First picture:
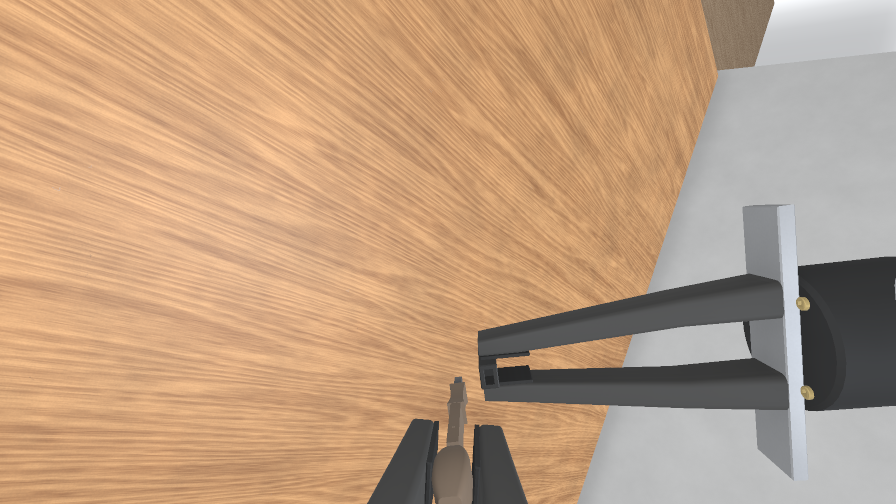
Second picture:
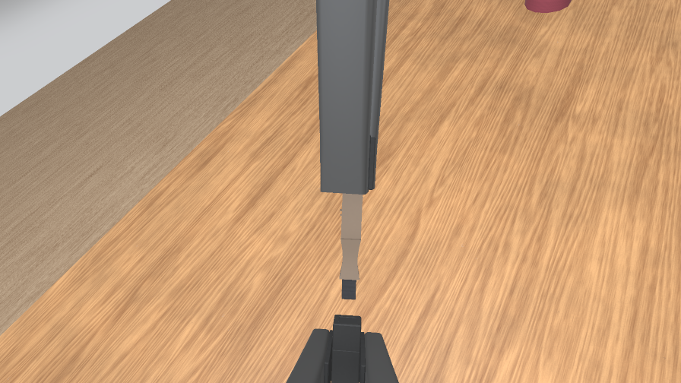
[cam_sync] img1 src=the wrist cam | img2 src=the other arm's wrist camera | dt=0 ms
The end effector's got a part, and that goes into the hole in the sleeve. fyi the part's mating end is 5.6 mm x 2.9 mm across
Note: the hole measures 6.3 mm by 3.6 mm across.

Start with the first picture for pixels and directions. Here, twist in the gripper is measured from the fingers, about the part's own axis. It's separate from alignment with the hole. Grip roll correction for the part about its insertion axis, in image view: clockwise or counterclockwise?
clockwise
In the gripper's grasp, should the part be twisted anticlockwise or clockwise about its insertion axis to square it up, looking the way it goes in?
Clockwise
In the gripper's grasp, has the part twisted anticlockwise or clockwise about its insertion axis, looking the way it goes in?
Anticlockwise
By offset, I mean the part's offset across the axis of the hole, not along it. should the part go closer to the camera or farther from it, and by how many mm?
closer to the camera, 1.7 mm
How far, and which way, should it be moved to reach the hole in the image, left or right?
11.8 mm right
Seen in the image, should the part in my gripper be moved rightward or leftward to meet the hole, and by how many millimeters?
Rightward, 11.8 mm
